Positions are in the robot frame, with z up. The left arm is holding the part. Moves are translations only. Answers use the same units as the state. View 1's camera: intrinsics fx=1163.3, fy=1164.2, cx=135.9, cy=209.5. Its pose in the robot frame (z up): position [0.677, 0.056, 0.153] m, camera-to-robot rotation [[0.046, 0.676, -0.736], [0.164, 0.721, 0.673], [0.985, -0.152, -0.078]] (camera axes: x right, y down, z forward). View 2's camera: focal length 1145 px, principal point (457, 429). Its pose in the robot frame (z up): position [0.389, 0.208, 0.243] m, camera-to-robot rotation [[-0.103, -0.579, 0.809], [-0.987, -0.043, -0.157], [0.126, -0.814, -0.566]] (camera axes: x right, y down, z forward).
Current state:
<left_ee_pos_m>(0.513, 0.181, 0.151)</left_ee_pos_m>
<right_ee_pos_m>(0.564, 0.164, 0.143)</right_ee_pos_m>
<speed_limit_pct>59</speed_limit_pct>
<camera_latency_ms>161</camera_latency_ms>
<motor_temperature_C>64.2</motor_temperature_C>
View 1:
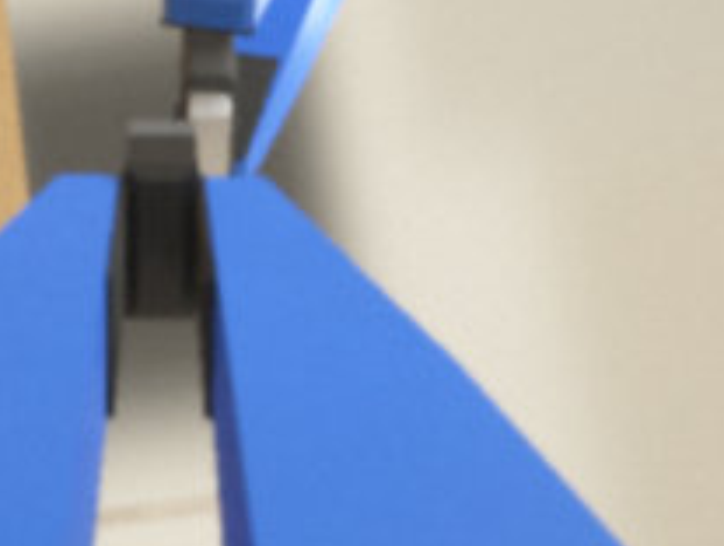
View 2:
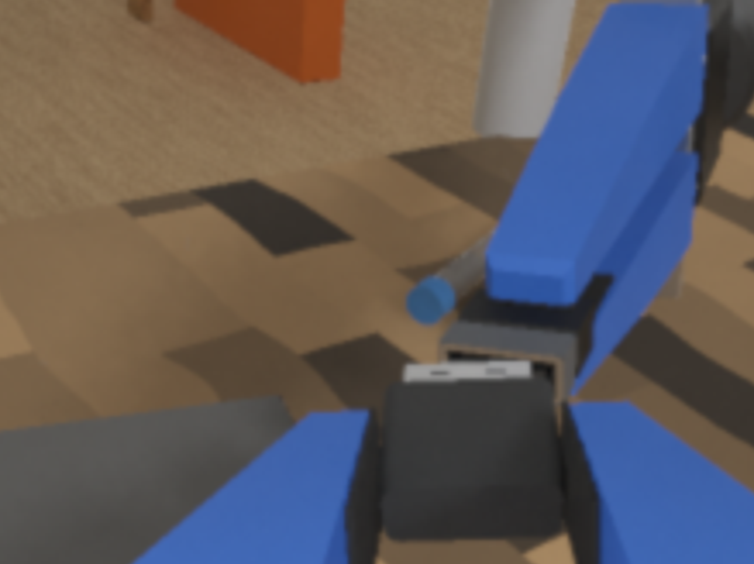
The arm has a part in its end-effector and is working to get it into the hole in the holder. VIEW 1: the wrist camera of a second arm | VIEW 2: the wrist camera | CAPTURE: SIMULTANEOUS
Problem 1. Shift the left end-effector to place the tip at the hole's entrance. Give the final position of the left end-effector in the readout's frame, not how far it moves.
(0.527, 0.173, 0.144)
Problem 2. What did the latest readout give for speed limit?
59%
